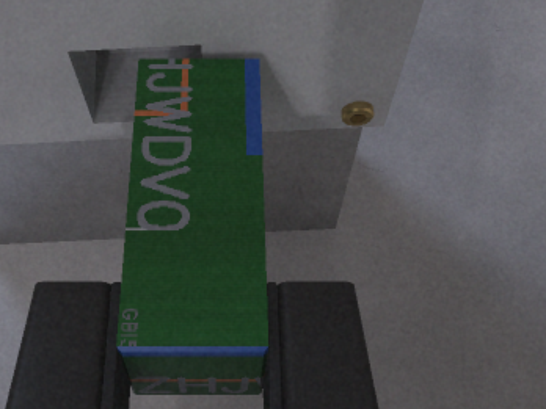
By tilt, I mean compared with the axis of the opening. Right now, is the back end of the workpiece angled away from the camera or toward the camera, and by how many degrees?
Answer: Toward the camera, 6 degrees

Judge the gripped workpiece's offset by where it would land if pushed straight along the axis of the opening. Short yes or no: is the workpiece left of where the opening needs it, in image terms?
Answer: No

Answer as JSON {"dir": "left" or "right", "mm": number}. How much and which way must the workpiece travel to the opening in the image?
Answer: {"dir": "left", "mm": 9.0}

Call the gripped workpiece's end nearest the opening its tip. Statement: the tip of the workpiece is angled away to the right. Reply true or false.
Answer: true

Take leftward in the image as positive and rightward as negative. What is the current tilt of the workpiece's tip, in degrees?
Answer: -3°

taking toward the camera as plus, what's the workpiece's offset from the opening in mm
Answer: +1.0 mm

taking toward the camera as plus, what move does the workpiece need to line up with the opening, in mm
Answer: -1.0 mm

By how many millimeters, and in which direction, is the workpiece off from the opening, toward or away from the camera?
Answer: 1.0 mm toward the camera
